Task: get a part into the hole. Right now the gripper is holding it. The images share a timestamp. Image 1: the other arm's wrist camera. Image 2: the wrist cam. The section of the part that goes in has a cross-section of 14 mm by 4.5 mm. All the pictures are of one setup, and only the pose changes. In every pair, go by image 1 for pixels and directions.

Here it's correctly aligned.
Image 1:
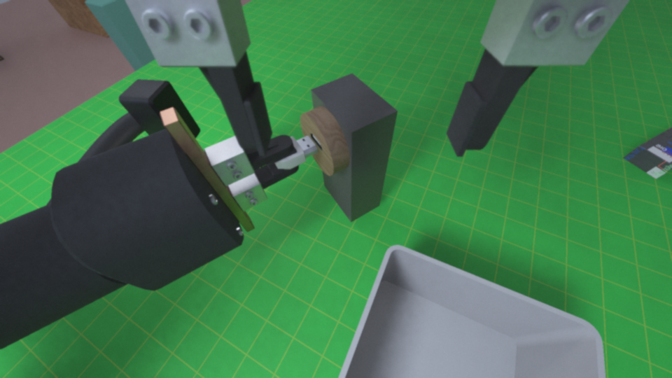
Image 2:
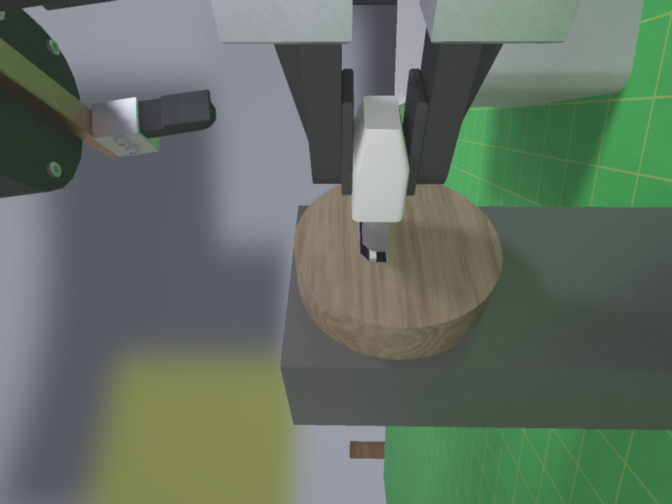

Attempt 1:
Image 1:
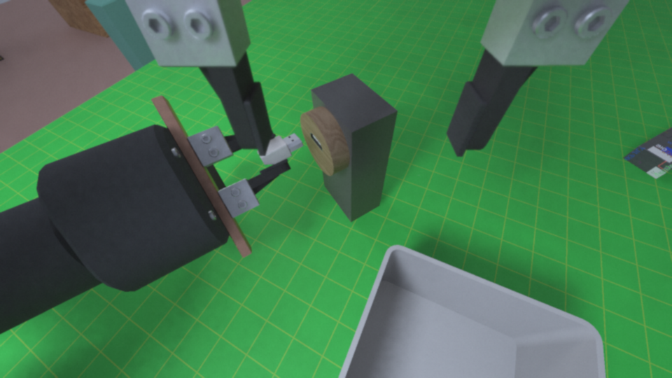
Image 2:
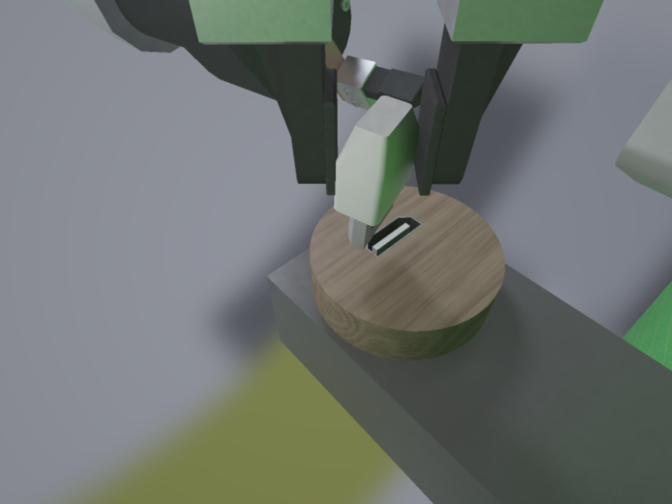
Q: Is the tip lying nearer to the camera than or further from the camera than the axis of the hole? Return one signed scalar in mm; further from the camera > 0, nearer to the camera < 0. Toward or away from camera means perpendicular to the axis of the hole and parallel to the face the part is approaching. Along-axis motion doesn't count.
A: +5
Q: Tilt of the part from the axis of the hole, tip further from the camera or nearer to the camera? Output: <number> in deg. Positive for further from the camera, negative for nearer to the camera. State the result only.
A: -4
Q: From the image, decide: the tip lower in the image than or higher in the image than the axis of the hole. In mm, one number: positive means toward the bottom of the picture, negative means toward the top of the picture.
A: -6
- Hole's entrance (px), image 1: [316, 141]
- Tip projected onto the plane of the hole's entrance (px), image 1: [310, 133]

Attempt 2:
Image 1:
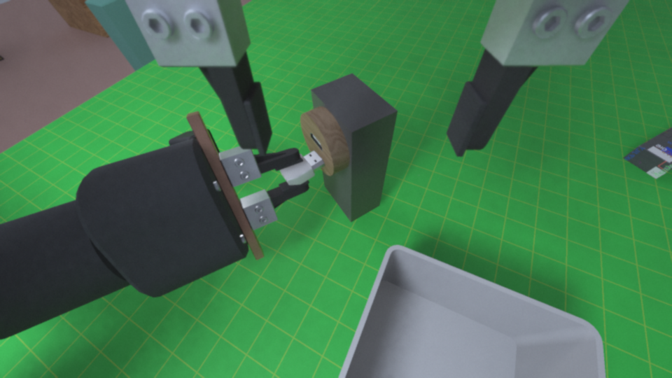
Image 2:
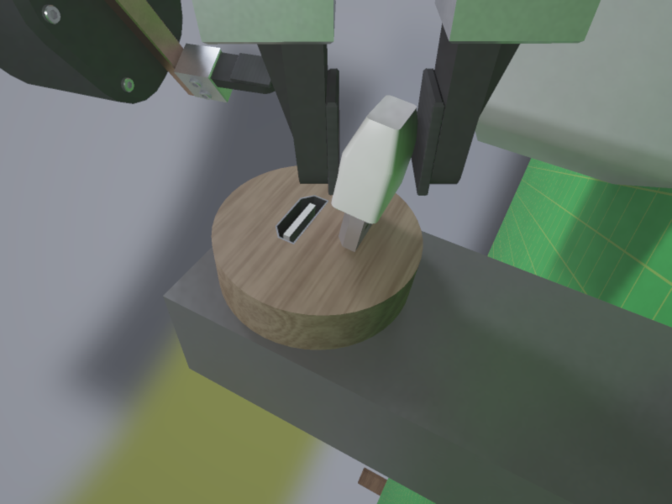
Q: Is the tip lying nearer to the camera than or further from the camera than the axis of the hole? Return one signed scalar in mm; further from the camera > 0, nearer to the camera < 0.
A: +7
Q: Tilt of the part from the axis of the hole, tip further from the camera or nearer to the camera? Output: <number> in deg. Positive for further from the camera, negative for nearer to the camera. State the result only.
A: -1
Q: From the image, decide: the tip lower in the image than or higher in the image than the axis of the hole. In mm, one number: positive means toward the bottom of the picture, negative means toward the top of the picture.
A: +10
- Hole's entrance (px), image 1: [316, 141]
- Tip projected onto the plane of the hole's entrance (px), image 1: [320, 156]

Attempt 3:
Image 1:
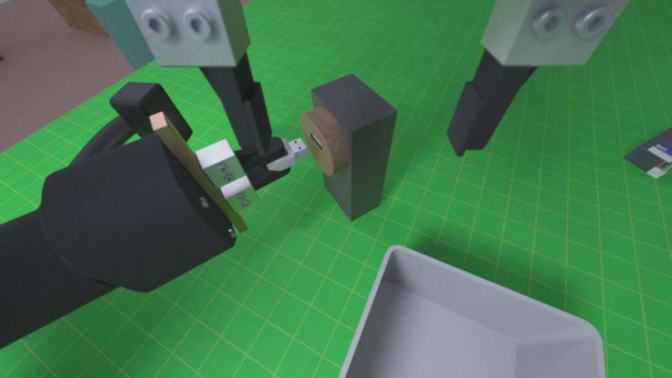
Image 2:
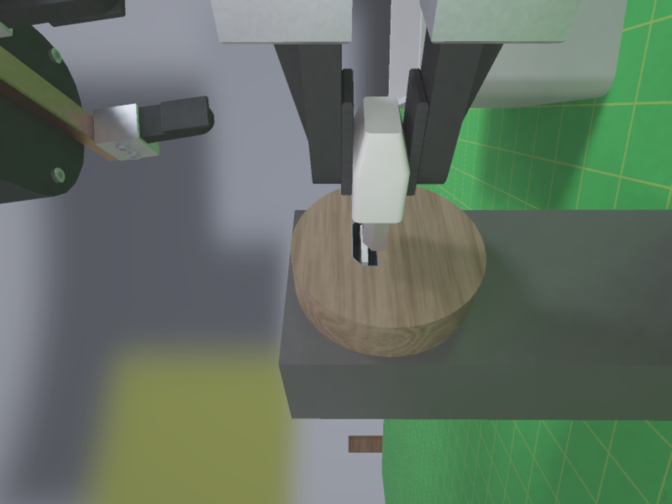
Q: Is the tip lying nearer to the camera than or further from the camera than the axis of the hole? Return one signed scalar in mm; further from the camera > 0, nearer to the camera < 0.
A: +3
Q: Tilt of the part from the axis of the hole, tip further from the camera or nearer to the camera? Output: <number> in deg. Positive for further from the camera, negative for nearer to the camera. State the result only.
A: -1
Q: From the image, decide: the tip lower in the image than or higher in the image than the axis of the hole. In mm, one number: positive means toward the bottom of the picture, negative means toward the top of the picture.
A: -1
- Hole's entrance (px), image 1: [316, 141]
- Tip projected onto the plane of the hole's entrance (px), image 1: [314, 140]
